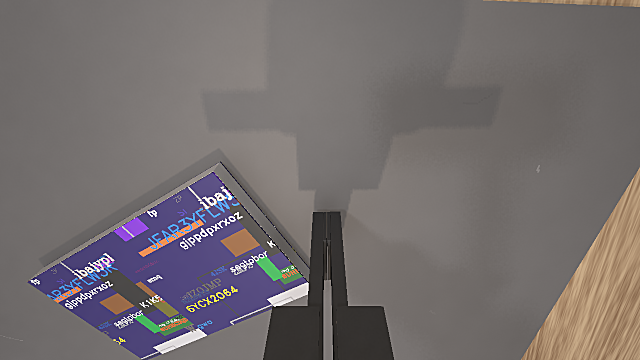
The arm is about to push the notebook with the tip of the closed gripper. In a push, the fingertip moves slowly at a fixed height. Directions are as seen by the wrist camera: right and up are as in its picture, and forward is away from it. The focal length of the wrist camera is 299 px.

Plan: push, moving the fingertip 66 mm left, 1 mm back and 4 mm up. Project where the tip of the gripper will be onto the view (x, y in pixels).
[190, 224]

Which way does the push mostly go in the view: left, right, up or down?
left

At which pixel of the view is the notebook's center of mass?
[175, 278]

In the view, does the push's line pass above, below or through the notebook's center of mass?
Above it

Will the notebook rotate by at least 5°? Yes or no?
Yes
